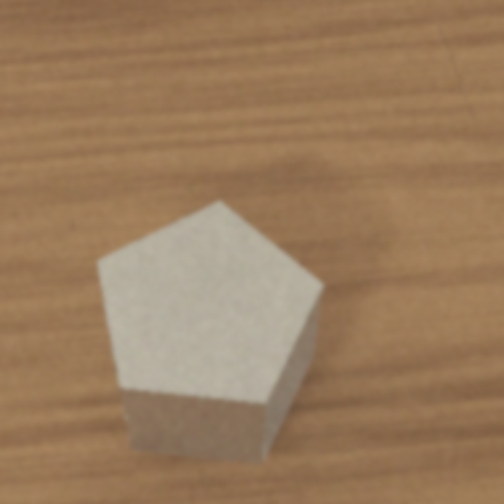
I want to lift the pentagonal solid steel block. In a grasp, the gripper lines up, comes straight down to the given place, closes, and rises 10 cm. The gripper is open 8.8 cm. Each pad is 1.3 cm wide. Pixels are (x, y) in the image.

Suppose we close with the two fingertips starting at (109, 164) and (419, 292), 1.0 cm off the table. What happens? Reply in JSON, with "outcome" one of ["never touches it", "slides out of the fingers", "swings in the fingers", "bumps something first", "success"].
{"outcome": "never touches it"}
